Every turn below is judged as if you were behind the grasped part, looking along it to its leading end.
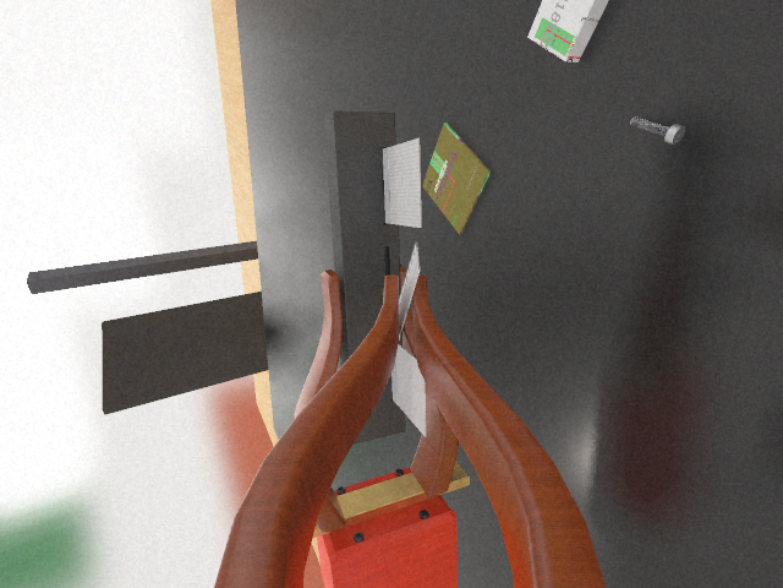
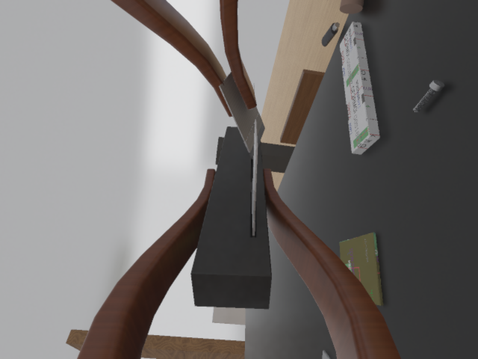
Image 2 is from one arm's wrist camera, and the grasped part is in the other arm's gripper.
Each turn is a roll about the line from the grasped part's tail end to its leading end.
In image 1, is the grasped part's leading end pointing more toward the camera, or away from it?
away
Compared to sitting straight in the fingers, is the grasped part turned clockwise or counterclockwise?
clockwise
